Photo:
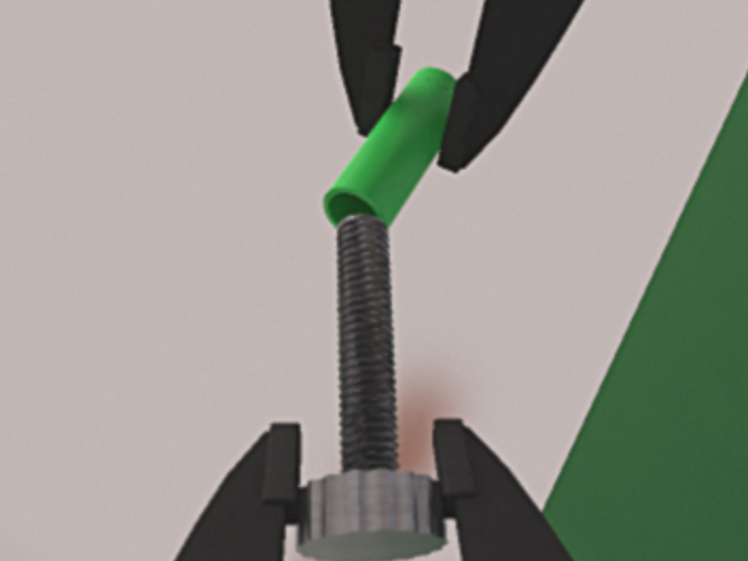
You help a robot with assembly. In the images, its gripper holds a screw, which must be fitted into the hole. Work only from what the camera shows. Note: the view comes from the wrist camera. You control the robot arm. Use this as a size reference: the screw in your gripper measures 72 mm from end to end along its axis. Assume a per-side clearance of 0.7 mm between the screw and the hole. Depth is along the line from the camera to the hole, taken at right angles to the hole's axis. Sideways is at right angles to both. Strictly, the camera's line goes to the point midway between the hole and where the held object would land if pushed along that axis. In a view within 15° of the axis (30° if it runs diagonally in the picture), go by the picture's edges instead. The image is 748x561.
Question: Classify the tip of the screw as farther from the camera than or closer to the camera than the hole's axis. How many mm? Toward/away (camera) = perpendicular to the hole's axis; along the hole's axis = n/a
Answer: closer, 4 mm
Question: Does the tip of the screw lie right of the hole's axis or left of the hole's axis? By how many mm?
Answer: right, 3 mm
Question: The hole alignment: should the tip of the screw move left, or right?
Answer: left
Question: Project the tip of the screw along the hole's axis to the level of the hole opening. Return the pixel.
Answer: [372, 214]
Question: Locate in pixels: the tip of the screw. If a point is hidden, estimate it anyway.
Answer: [362, 229]
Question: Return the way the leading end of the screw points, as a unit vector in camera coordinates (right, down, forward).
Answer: [-0.06, -0.93, 0.37]
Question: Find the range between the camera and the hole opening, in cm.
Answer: 19.3 cm
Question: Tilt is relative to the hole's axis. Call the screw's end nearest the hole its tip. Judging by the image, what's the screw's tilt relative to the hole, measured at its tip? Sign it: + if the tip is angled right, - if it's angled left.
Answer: -29°
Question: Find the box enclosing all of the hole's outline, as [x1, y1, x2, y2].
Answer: [328, 192, 380, 238]
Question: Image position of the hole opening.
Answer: [354, 216]
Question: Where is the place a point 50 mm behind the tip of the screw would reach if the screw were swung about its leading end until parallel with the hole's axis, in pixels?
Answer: [247, 398]
